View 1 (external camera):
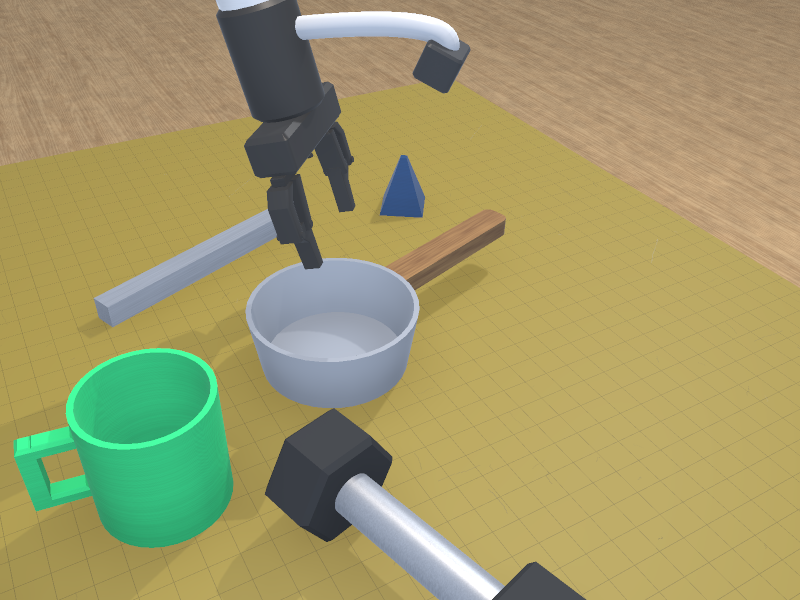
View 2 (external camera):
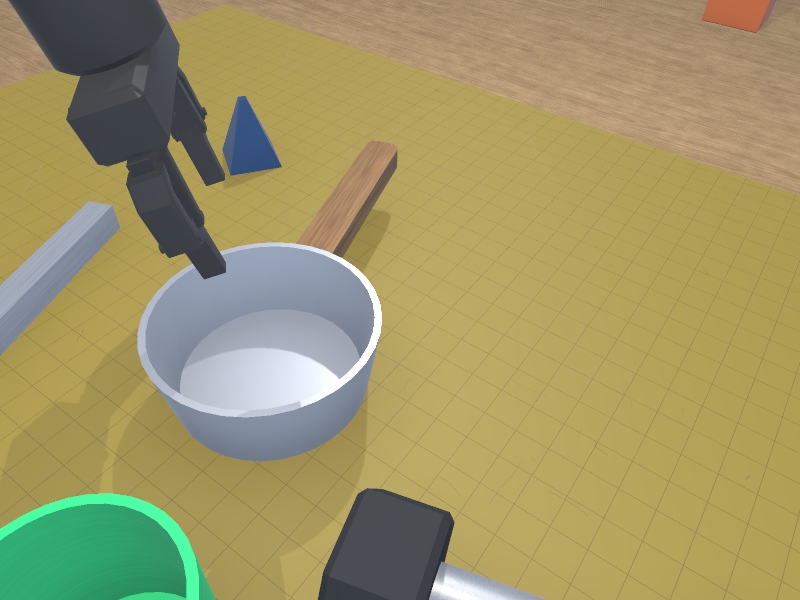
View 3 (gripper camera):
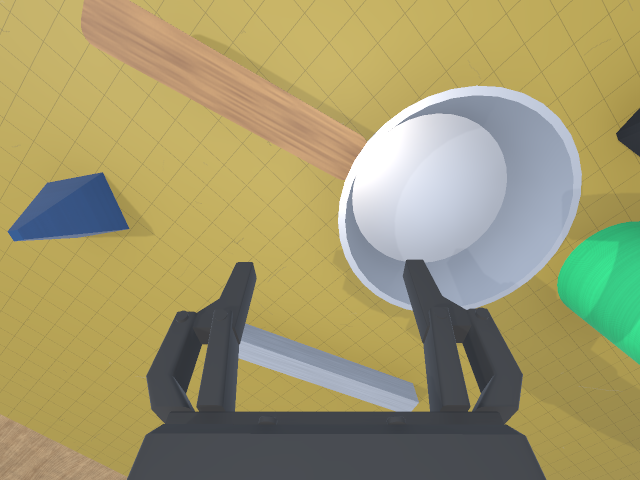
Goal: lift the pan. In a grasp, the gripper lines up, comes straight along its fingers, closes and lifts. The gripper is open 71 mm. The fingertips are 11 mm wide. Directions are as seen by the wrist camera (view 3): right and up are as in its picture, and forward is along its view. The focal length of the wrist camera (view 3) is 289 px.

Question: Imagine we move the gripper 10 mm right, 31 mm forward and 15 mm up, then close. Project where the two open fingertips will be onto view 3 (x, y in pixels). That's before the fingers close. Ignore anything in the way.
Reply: (283, 240) and (405, 238)

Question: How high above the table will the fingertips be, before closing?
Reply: 24 mm

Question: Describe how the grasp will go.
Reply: It swings in the fingers, since they grip too far from its center of mass.

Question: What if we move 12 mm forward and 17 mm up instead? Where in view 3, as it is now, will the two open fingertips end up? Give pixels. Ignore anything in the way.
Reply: (260, 235) and (397, 232)

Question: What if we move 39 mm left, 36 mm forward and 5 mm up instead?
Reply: (204, 256) and (322, 254)

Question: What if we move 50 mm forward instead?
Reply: (272, 262) and (381, 260)

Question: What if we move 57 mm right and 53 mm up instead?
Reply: (372, 159) and (523, 155)

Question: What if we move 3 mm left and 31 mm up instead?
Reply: (249, 205) and (398, 202)

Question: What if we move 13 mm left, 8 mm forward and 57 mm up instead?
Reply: (231, 156) and (372, 152)

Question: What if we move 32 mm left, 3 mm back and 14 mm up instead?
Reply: (184, 242) and (336, 239)
